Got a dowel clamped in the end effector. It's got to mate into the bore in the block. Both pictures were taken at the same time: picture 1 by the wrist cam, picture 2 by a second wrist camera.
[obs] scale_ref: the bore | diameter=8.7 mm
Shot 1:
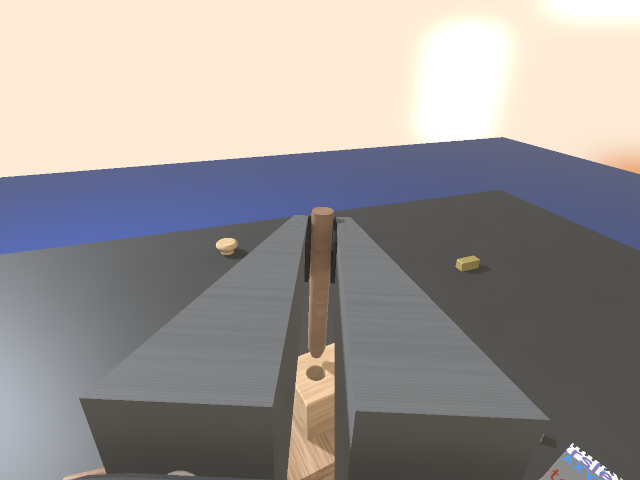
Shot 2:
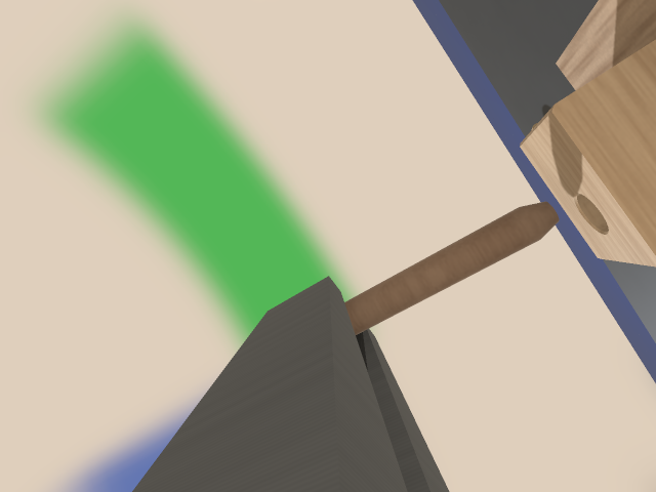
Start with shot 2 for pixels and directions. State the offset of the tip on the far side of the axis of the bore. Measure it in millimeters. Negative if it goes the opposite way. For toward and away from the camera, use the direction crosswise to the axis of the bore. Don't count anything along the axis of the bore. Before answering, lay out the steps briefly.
Shot 2: tip at (551, 211), bore at (590, 213)
Shot 1: tip at (316, 354), bore at (316, 372)
Let g be the gap along the axis, d the offset away from shot 2's camera, and s the offset downward in shot 2
s ≈ -4.1 mm
In shot 2 it looks 5.3 mm out along the axis: 0.96 g + 0.29 d + 0.01 s = 5.3
In shot 1 it looks 0.0 mm across the axis (right is positive): -0.55 d - 0.84 s = 0.0
Solving: g = 3.7 mm, d = 6.3 mm
=> 6.3
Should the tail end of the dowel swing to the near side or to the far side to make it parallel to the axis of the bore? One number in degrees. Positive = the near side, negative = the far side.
-1
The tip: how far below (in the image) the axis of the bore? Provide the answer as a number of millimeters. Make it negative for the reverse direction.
-4.1
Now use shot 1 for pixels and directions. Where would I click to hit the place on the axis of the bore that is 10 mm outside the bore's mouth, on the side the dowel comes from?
(316, 355)
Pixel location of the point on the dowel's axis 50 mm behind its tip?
(320, 260)
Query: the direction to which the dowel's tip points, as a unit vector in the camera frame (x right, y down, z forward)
[-0.04, 0.89, 0.45]
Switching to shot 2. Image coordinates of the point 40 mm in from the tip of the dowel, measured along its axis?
(386, 299)
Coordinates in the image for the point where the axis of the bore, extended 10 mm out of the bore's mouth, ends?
(540, 241)
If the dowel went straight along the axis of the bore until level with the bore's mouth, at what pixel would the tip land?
(568, 201)
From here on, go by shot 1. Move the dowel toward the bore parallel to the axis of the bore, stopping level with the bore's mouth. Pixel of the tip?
(316, 360)
